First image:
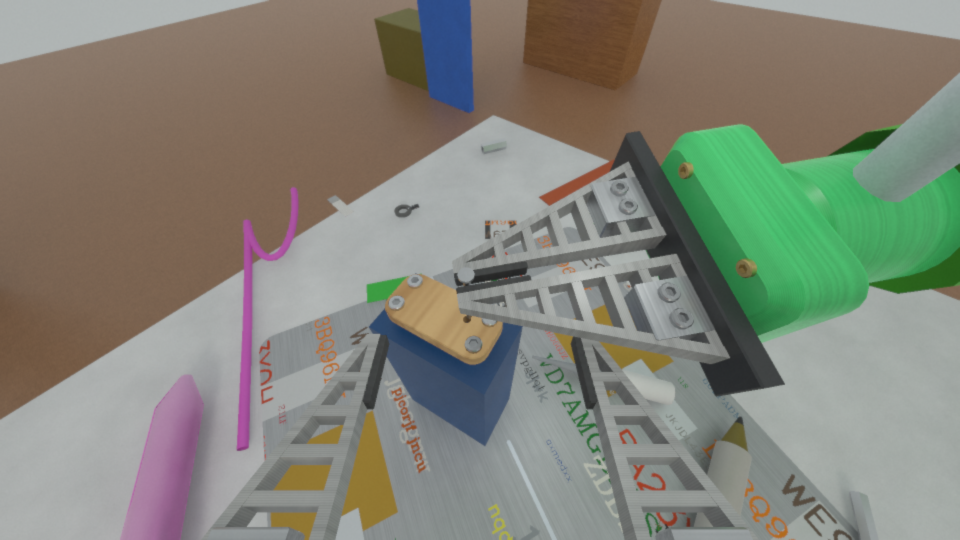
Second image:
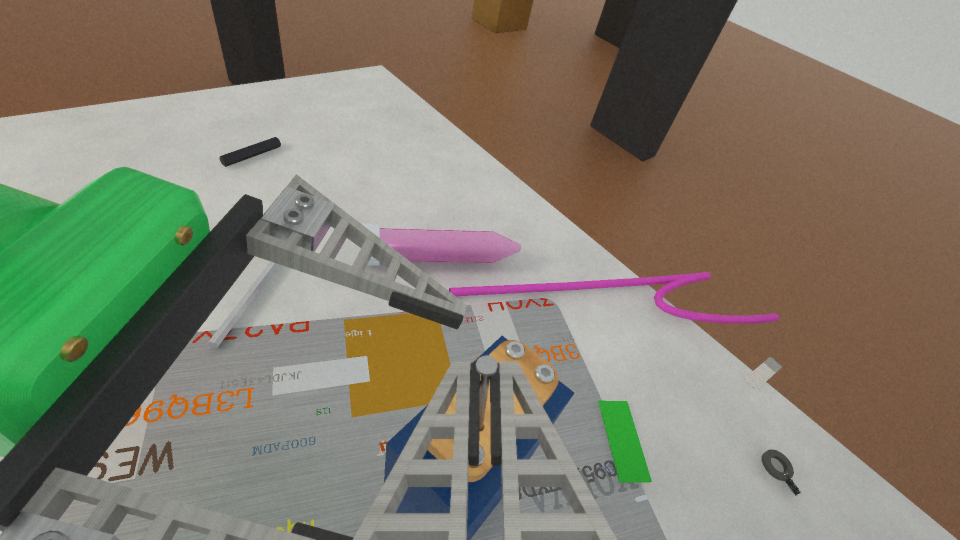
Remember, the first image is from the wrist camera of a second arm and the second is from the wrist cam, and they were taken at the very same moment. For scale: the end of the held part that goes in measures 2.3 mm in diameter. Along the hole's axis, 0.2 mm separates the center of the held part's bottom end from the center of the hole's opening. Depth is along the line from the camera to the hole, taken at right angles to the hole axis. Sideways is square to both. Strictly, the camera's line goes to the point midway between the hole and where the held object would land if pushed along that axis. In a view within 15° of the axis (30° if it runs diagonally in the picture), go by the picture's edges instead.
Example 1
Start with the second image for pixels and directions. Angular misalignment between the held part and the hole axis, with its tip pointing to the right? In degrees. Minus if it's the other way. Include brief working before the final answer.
Tip at (478, 429)
30 mm back along its center line: (485, 375)
If it were straight, that would be at (500, 377)
The difference has a component of 14.3 px to the left
At about 4.11 px/mm, that's 14.3 / 4.11 = 3.5 mm
Its back end leans asin(3.5 / 30) = 7° that way, so its tip points to the right
So: 7
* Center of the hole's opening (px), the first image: (466, 319)
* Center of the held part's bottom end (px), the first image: (469, 318)
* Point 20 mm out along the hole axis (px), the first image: (464, 290)
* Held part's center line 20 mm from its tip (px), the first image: (467, 296)
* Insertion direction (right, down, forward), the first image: [0.02, 0.61, 0.79]
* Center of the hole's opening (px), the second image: (479, 426)
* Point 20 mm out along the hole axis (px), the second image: (492, 393)
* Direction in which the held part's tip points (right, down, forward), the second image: [-0.06, 0.69, 0.72]
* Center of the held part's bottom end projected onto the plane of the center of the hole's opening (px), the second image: (478, 429)
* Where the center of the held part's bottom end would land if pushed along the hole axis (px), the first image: (469, 319)
